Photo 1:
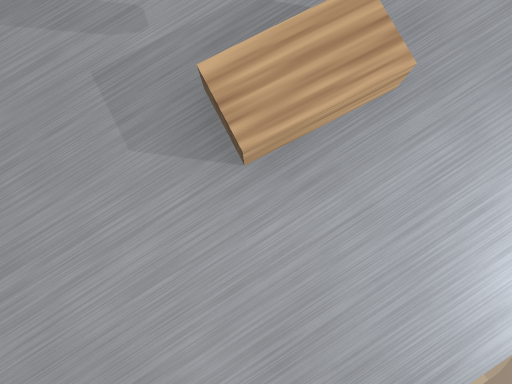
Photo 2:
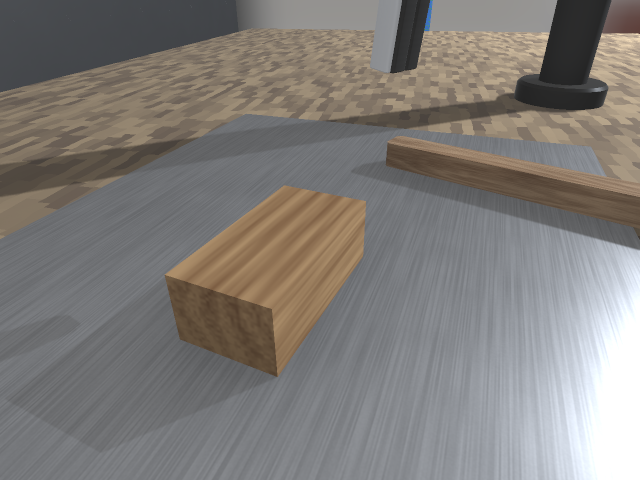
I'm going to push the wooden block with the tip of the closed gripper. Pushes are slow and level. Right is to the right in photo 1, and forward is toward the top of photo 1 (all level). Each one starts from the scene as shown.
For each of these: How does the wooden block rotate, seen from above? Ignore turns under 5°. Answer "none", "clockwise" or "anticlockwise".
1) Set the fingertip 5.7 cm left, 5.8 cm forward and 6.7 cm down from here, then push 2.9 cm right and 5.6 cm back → clockwise
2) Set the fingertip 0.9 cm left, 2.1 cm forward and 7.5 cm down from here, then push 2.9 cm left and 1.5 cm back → none
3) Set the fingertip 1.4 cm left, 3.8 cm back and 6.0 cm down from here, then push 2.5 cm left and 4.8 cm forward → anticlockwise
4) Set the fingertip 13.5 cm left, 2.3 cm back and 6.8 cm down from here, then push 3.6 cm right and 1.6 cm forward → clockwise
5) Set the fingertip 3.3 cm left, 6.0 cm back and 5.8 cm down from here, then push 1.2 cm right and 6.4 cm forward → anticlockwise
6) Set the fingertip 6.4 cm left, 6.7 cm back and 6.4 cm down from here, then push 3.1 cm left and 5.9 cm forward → clockwise
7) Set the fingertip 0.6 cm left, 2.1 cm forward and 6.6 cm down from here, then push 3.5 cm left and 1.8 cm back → none
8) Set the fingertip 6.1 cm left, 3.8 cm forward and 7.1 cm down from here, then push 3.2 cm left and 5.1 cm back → anticlockwise
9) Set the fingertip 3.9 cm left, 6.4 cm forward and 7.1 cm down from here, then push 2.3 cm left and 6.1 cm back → clockwise
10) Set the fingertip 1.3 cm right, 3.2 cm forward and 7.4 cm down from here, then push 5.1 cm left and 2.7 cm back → none
